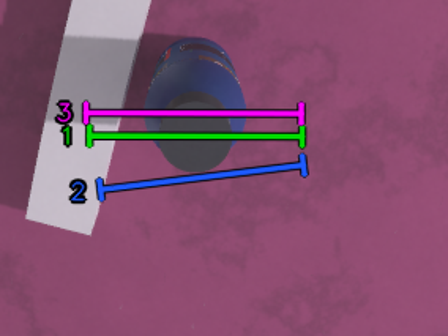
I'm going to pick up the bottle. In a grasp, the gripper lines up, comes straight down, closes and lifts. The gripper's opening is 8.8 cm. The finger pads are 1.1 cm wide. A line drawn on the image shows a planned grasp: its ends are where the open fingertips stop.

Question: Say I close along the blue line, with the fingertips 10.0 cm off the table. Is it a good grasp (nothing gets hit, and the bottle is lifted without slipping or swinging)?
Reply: No
